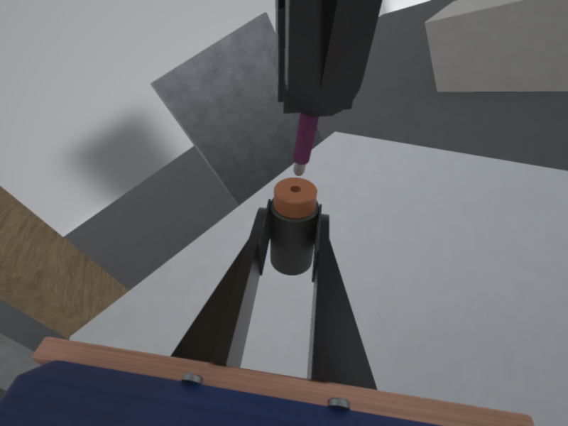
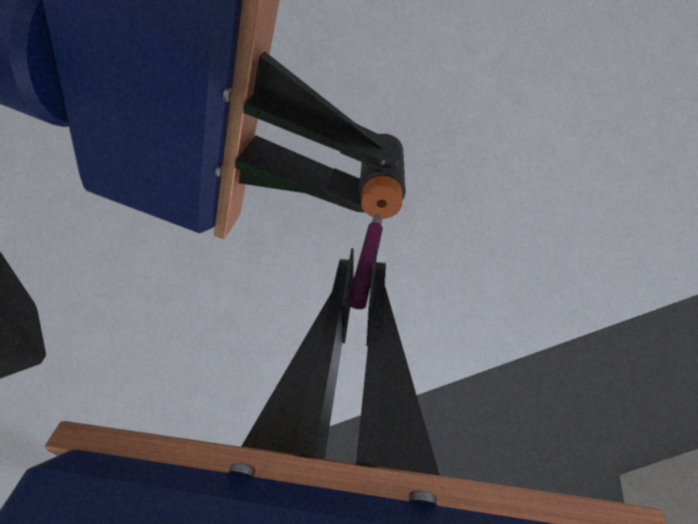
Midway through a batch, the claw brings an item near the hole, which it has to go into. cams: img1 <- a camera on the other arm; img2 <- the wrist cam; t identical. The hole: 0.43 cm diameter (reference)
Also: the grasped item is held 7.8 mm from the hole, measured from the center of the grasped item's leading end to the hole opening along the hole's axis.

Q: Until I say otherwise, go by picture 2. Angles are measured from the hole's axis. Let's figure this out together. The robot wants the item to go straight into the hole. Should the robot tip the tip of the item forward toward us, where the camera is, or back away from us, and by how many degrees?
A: Back away from us, 3 degrees.
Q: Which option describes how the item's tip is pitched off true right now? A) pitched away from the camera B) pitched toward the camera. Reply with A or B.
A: B
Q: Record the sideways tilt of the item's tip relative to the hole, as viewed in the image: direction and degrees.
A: Right, 8°
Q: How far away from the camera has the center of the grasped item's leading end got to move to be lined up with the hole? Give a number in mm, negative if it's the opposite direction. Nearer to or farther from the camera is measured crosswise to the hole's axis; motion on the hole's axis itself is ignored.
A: -0.2
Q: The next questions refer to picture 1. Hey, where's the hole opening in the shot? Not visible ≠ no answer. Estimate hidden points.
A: (295, 189)
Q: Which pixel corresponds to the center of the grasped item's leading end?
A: (298, 173)
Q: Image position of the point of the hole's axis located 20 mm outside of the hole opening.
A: (298, 141)
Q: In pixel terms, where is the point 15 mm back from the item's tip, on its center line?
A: (305, 138)
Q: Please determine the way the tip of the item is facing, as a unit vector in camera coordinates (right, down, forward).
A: [-0.10, 0.68, 0.73]
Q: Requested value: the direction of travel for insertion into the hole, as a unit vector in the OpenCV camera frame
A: [-0.02, 0.77, 0.64]
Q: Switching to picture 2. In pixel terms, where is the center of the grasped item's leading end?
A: (378, 216)
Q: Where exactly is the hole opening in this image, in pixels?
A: (381, 203)
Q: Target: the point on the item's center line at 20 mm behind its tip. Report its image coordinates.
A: (368, 254)
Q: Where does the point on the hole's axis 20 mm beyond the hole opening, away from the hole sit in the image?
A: (380, 237)
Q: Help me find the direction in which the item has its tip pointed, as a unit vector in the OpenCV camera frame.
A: [0.23, -0.73, 0.64]
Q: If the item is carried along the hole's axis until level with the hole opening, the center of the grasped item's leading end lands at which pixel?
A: (378, 204)
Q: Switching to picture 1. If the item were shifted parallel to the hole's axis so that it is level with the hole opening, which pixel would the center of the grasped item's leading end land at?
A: (297, 190)
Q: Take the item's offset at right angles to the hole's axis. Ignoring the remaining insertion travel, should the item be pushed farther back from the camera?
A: Yes.
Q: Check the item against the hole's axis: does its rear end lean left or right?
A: Right
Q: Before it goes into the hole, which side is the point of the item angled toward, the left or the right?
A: It's angled toward the left.
